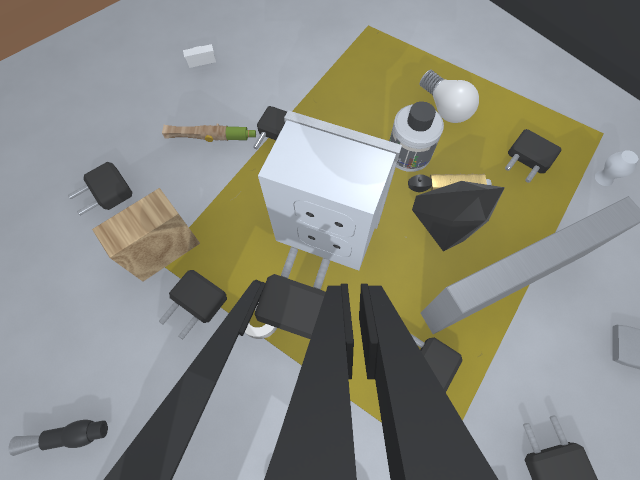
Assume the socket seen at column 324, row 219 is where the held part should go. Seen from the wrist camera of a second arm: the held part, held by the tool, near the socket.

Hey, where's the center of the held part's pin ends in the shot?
[310, 253]
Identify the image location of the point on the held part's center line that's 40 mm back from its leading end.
[286, 322]
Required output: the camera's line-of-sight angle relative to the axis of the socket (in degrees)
66 degrees
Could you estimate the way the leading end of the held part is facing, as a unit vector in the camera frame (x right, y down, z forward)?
[0.32, -0.93, 0.16]
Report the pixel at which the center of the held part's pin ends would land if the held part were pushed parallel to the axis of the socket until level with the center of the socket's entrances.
[328, 211]
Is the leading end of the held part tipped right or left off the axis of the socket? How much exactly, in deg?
Left, 4 degrees
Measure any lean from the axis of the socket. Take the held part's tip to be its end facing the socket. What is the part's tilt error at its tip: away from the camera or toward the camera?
The tip is off by 12° toward the camera.
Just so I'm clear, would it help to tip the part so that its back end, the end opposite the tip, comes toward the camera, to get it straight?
Yes
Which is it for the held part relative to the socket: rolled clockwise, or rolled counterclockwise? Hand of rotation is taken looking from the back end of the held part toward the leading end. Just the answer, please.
Clockwise
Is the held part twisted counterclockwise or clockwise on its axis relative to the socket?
Clockwise
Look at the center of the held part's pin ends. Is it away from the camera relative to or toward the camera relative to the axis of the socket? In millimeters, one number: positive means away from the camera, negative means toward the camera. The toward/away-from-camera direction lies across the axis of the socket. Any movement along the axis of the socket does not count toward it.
-13.6
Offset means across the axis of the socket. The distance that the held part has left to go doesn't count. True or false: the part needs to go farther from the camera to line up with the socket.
True
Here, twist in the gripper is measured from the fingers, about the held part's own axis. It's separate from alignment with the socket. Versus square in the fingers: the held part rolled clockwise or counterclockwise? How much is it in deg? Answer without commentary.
Counterclockwise, 4 degrees
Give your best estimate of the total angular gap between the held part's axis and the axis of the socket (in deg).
13 degrees
